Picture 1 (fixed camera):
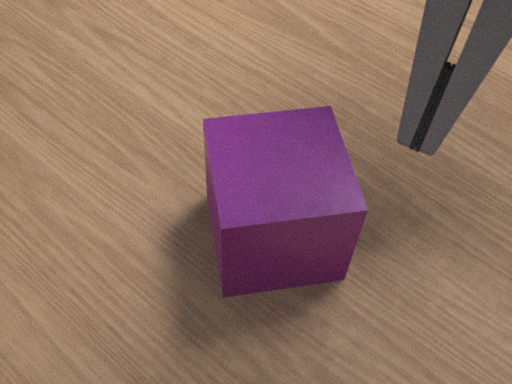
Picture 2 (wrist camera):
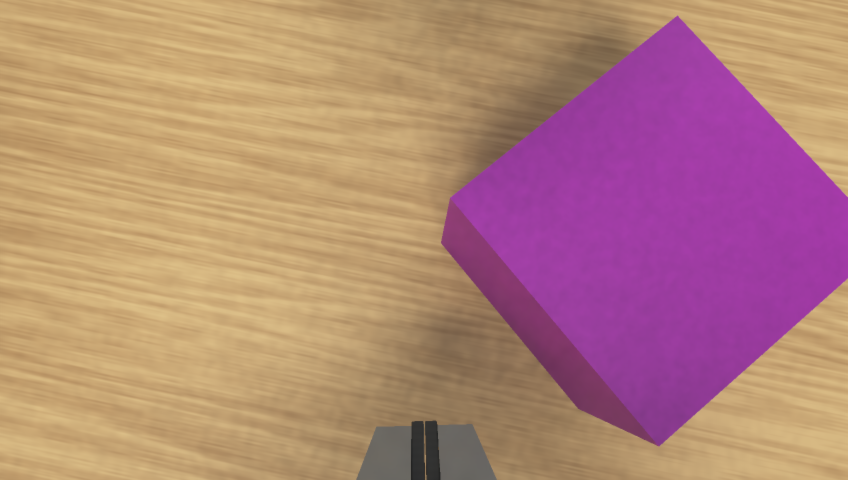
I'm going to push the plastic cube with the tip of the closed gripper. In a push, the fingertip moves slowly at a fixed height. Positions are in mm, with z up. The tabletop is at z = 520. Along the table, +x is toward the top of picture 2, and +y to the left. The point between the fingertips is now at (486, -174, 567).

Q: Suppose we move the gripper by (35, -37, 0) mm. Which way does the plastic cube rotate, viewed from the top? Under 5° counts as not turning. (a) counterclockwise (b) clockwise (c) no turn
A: c
